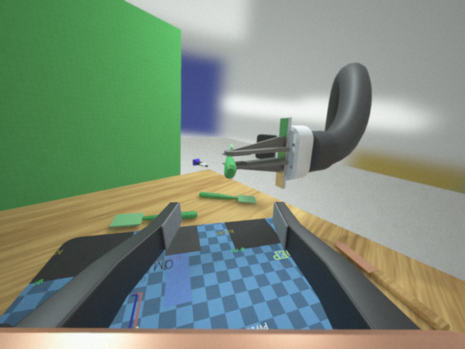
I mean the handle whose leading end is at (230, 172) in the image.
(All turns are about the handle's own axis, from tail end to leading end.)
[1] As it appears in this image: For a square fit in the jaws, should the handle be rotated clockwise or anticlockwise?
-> Anticlockwise
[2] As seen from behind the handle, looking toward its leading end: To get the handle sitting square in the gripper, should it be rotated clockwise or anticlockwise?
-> Clockwise
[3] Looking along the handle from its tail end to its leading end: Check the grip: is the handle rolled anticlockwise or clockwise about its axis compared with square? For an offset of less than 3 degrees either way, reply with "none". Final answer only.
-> Anticlockwise
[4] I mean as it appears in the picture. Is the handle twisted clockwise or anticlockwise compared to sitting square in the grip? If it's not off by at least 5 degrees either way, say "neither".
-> Clockwise
